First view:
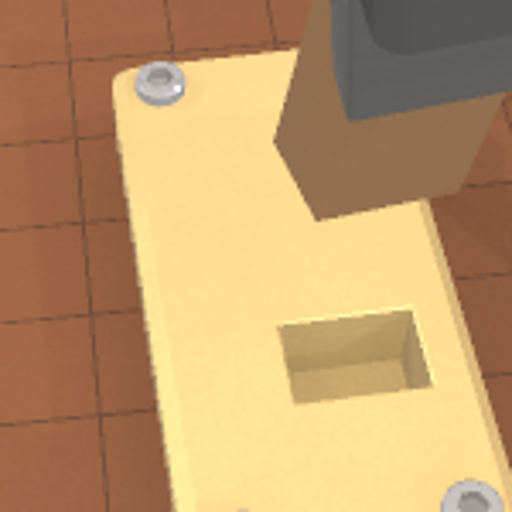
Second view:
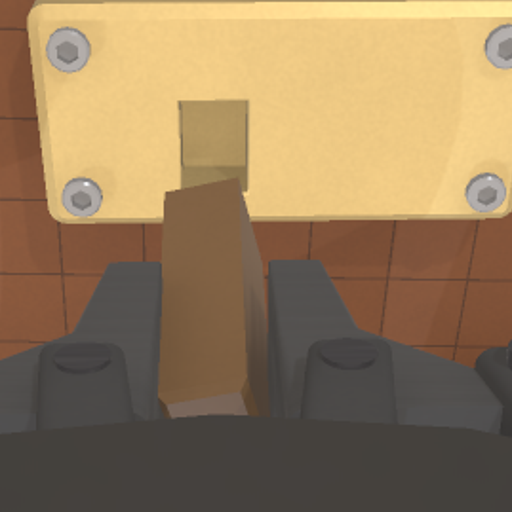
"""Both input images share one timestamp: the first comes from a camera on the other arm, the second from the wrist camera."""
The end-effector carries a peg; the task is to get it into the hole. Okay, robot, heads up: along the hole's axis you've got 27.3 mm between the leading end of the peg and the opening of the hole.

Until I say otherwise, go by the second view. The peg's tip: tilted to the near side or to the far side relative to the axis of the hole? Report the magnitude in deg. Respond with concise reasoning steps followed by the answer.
If it were straight, the peg would be seen about 27° from end-on
It's seen about 37° from end-on
Its rear end leans 37 - 27 = 10° to the far side, so its tip points to the near side
=> near side, 10°

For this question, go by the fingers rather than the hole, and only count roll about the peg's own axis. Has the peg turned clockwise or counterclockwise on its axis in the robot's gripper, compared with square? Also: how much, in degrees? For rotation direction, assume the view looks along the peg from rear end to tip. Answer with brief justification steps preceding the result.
Across its tip, its midline runs from (186, 230) to (243, 219)
Square in the fingers, that would run from (185, 225) to (244, 224)
So it's rolled about 13° counterclockwise
=> counterclockwise, 13°

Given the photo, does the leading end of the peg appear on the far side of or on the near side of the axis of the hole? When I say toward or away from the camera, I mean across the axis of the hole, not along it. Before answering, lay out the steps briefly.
The second view: tip at (214, 224), hole at (214, 148)
The first view: tip at (363, 174), hole at (354, 354)
Let g be the gap along the axis, d the offset away from the second view's camera, and s the offset to the right in the second view
s ≈ -0.1 mm
In the second view it looks 9.0 mm out along the axis: 0.4 g + 0.92 d = 9.0
In the first view it looks 14.8 mm out along the axis: 0.56 g + 0.28 d + 0.78 s = 14.8
Solving: g = 27.7 mm, d = -2.3 mm
=> near side

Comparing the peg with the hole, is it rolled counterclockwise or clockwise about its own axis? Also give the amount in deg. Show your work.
Across its tip, its midline runs from (186, 230) to (243, 219)
Matched to the hole, that would run from (185, 225) to (244, 224)
So it's rolled about 13° counterclockwise
=> counterclockwise, 13°

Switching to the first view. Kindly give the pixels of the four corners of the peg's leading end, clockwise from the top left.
(284, 155), (405, 132), (442, 193), (318, 219)

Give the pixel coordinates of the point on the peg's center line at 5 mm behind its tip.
(379, 131)

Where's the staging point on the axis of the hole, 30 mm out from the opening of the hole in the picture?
(389, 148)

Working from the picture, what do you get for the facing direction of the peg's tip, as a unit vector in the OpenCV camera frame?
[-0.15, 0.52, 0.84]

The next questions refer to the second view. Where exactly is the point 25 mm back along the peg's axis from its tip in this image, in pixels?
(216, 370)

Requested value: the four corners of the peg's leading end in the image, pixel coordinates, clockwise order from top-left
(173, 192), (232, 180), (253, 255), (198, 266)

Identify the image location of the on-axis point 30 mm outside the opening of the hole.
(216, 249)

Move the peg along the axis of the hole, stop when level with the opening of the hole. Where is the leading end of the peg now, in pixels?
(213, 136)

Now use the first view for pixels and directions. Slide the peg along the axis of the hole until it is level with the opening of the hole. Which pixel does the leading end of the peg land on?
(336, 357)

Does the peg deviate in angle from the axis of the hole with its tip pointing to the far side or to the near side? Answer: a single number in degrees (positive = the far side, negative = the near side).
-3

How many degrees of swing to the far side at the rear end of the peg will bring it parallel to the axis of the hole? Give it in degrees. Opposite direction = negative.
-3
